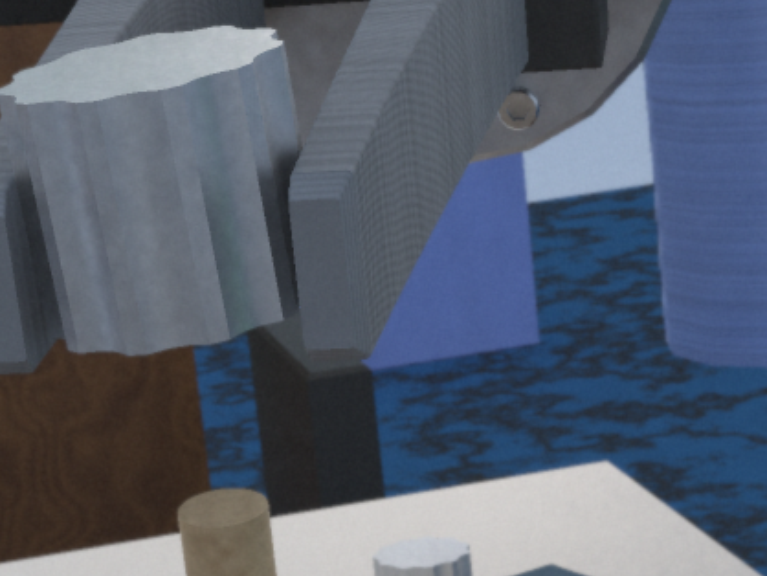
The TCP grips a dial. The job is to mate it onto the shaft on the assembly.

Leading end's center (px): (187, 305)
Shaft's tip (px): (222, 507)
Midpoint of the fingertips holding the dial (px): (154, 283)
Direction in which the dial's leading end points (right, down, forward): [0.18, 0.92, 0.36]
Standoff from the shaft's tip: 16.6 mm
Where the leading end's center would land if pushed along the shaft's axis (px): (212, 498)
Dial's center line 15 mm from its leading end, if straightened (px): (163, 120)
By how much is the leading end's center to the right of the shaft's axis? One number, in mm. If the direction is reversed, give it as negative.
-0.7
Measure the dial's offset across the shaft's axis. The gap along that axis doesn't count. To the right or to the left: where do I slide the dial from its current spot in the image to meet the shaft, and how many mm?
To the right, 0.7 mm
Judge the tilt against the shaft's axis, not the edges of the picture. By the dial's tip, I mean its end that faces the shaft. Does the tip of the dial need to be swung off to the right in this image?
No.
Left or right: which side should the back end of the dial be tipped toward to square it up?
Right
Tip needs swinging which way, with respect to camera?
Away from the camera.
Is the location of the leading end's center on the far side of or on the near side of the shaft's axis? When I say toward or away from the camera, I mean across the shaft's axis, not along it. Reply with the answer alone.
Far side
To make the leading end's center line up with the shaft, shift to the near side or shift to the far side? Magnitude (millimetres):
Near side, 2.1 mm
